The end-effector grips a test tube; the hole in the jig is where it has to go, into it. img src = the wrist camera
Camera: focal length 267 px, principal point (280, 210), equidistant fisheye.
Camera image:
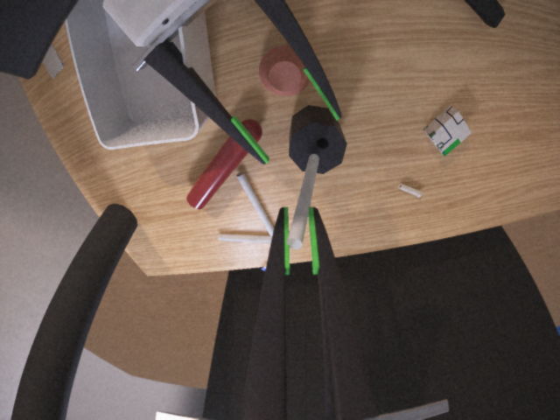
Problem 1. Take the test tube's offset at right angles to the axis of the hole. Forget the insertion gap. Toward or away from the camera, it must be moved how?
Toward the camera
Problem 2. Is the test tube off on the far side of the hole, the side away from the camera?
Yes
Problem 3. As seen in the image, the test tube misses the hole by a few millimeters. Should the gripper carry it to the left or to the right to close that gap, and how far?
To the right, 9 mm
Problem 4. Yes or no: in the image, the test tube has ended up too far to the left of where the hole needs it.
Yes
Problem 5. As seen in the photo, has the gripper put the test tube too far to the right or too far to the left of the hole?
It has put it too far to the left.
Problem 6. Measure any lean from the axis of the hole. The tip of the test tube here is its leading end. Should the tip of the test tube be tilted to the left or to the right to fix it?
The tip should be tilted to the left.
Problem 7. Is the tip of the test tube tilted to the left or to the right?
The tip is tilted to the right.
